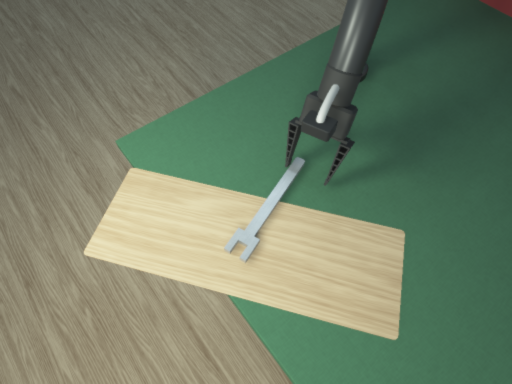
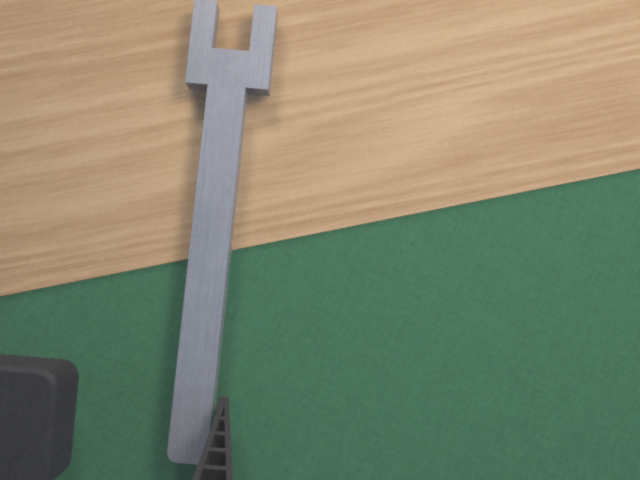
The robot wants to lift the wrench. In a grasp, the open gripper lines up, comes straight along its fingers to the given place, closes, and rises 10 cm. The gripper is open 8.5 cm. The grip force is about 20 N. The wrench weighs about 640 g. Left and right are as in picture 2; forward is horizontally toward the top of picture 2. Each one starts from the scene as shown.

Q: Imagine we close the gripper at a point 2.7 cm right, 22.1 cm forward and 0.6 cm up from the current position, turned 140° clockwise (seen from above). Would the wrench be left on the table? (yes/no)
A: yes

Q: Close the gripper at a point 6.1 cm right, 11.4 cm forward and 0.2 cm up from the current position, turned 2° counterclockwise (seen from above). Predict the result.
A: It's held firmly, and lifts cleanly.

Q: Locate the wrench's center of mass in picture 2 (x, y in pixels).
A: (215, 205)

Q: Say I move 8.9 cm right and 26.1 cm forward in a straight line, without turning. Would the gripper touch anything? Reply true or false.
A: true

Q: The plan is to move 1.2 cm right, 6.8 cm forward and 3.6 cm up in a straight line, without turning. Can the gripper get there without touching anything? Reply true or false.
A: true

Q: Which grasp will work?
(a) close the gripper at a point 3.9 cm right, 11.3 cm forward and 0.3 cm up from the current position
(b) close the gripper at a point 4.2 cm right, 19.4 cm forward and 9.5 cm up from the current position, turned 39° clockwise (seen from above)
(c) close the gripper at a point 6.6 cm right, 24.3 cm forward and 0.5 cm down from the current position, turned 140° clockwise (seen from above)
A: (a)

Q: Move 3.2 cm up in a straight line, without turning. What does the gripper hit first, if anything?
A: Nothing
